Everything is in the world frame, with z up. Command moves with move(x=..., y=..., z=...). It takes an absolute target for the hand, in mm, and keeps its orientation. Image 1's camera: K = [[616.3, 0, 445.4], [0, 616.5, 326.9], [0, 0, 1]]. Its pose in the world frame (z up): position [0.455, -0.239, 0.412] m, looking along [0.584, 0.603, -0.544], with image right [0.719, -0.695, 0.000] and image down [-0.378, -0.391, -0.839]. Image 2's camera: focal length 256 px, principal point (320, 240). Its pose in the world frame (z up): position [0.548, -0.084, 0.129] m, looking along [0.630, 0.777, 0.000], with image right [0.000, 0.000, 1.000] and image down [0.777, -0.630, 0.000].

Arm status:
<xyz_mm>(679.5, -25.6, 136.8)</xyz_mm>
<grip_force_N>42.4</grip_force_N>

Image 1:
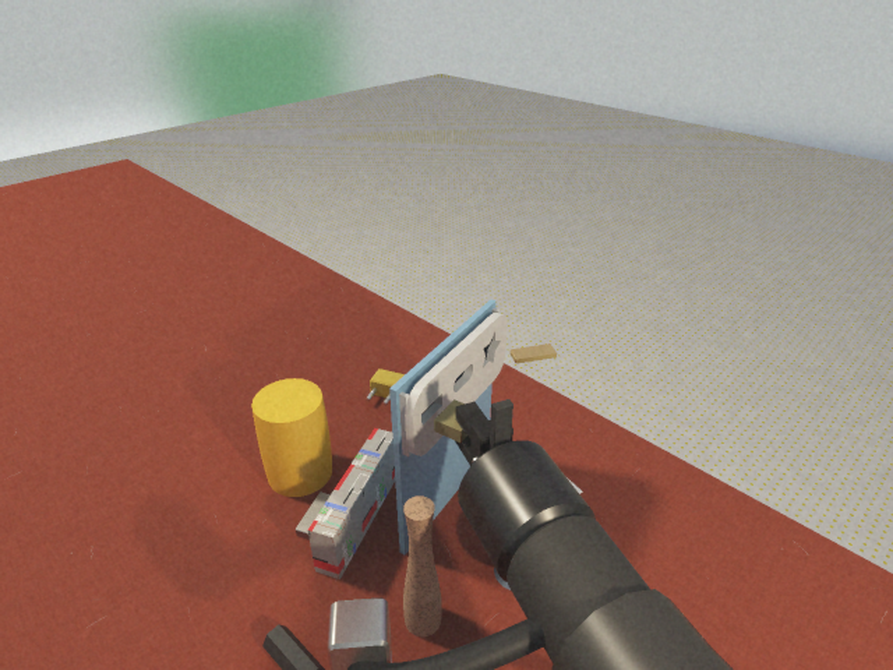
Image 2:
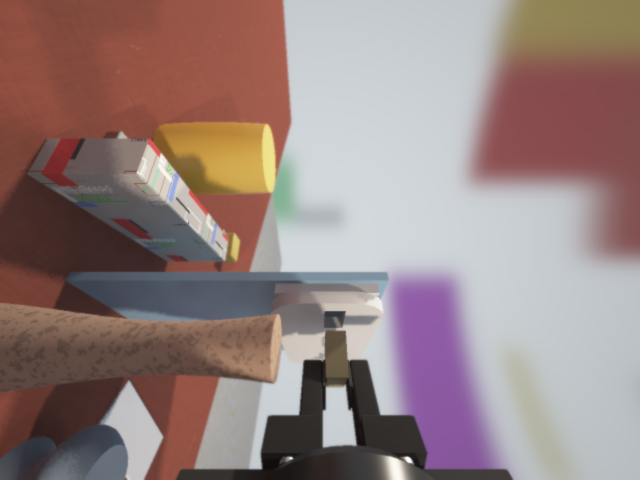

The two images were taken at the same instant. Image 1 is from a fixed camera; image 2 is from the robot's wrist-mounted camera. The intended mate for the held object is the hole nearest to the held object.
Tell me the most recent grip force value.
42.4 N

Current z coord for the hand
136.8 mm
